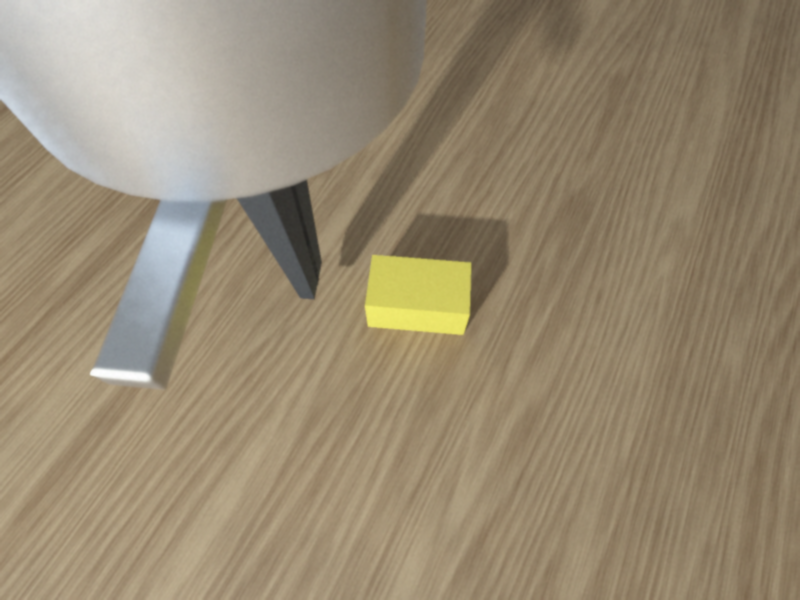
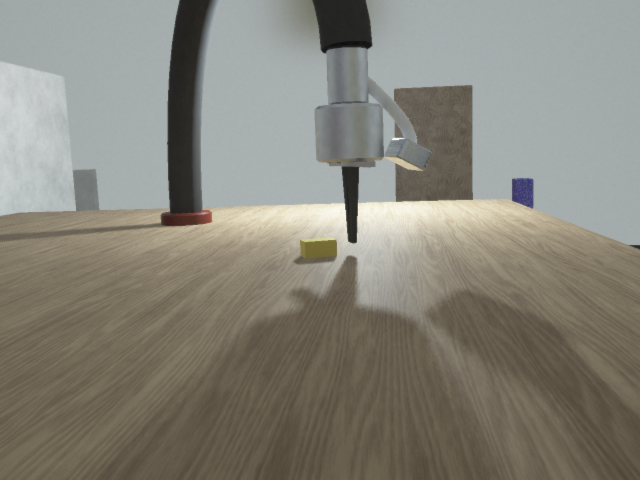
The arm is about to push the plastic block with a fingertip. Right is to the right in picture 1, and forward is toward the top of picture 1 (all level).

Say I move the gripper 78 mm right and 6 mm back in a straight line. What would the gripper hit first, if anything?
The plastic block
